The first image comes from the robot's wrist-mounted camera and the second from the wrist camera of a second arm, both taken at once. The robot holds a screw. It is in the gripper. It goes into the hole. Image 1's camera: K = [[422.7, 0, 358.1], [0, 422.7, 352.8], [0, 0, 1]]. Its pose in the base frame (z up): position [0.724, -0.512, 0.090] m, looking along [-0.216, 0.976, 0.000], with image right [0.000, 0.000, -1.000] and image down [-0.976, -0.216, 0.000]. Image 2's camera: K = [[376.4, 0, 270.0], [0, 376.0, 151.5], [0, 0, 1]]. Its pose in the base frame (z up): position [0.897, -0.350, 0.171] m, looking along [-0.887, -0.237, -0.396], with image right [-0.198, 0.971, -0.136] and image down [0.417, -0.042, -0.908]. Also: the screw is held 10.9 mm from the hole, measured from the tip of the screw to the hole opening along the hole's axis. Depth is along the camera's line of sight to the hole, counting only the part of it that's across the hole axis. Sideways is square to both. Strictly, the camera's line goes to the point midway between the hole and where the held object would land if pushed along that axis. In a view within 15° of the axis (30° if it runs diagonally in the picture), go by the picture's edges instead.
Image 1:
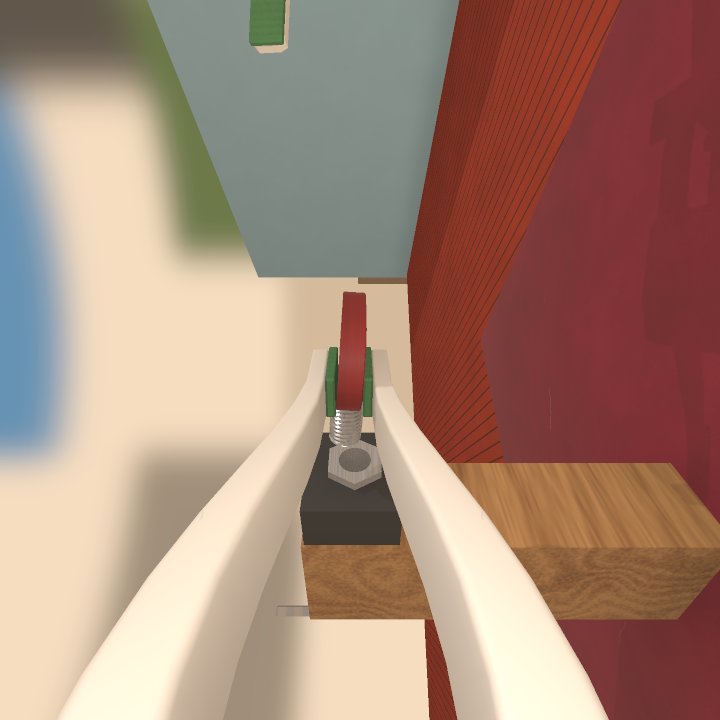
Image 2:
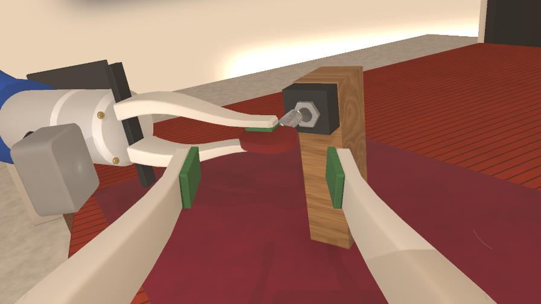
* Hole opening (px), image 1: (354, 459)
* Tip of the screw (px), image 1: (345, 436)
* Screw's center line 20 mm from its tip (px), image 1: (348, 386)
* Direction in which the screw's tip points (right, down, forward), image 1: [-0.07, 0.82, 0.57]
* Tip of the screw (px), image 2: (296, 116)
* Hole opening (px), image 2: (305, 114)
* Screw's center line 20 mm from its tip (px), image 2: (279, 129)
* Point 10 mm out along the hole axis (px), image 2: (297, 120)
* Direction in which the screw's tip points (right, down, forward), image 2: [0.54, -0.46, 0.70]
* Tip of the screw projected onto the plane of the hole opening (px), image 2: (304, 110)
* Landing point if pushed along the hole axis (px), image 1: (345, 460)
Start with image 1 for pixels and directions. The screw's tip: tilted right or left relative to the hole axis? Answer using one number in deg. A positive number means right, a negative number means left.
-4
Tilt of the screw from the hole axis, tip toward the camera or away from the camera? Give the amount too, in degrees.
1 degree away
